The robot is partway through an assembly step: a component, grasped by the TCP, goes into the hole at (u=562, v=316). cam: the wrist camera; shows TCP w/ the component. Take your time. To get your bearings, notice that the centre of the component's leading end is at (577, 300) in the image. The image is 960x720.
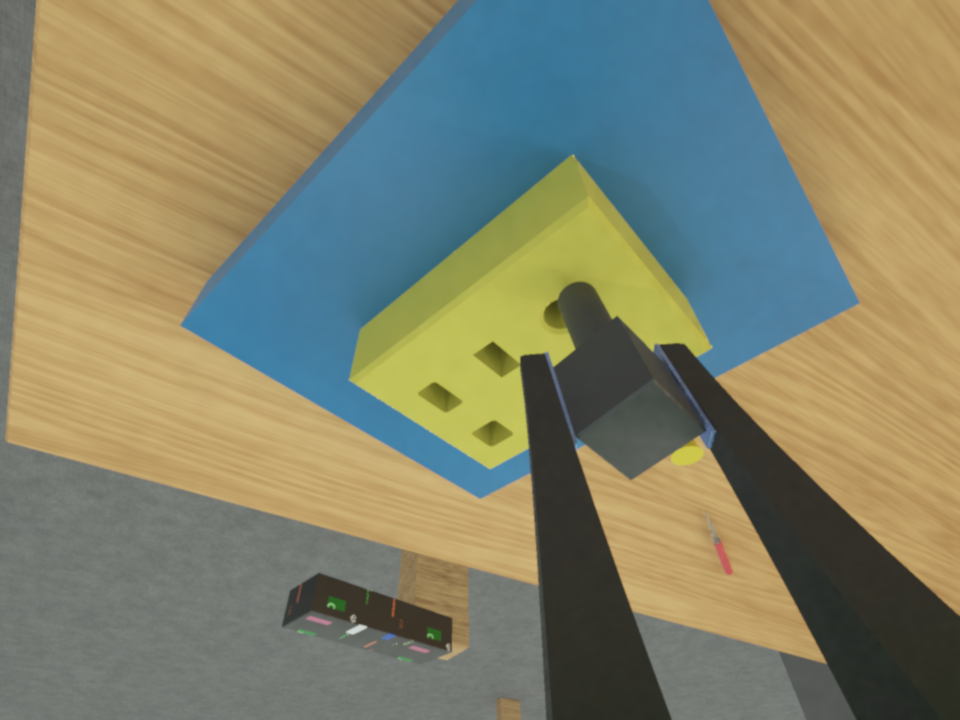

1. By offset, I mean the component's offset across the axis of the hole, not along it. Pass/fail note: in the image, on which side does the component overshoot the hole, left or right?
Right
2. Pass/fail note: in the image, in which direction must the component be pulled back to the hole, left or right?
Left
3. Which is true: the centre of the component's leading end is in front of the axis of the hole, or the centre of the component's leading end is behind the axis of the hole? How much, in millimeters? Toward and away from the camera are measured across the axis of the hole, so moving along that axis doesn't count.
9 mm in front
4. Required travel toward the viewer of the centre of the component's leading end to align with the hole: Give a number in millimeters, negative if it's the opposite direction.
-9
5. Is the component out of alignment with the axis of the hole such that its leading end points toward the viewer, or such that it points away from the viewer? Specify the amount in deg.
8 degrees away
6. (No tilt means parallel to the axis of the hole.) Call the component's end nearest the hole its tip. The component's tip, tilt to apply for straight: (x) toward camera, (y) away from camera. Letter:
x
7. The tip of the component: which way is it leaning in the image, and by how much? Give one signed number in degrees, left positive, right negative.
5°
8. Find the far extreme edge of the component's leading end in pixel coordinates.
(581, 316)
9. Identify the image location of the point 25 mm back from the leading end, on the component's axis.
(600, 347)
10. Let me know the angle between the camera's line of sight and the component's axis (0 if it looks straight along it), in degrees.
31
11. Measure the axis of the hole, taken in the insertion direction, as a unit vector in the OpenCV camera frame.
[-0.03, -0.69, 0.73]
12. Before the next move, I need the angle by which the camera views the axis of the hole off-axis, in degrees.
40
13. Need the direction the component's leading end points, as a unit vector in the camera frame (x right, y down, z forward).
[-0.07, -0.56, 0.83]
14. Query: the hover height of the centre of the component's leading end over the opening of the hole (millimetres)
5
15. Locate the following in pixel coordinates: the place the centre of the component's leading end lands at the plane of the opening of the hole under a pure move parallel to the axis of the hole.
(574, 289)
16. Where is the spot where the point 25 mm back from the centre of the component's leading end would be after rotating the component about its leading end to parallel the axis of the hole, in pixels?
(593, 361)
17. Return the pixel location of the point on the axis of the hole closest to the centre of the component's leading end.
(565, 327)
